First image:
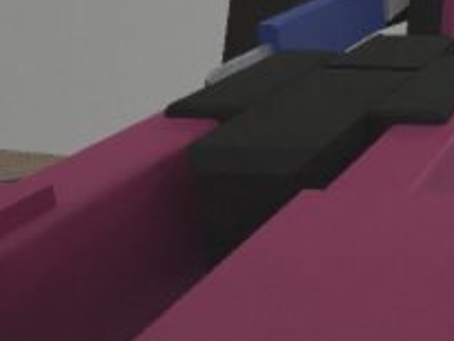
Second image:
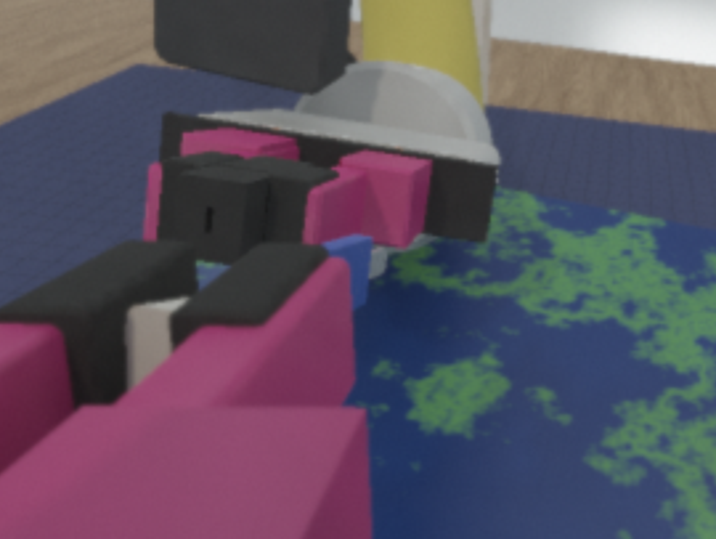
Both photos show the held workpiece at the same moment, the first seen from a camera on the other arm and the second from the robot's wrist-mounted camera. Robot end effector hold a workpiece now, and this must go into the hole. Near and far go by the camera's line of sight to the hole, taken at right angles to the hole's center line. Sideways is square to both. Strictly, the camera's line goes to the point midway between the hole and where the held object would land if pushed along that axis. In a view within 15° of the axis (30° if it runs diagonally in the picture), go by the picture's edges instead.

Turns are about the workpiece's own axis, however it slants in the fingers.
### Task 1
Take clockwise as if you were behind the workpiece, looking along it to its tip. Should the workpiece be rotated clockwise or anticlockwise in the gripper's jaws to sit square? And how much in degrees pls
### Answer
Anticlockwise, 6°

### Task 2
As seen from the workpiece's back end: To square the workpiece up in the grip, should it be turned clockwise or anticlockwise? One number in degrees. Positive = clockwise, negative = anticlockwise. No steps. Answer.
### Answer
-6

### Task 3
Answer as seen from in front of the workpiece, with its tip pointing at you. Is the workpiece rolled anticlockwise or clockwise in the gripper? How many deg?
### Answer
Anticlockwise, 6°

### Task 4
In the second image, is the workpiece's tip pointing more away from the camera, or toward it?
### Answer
Away
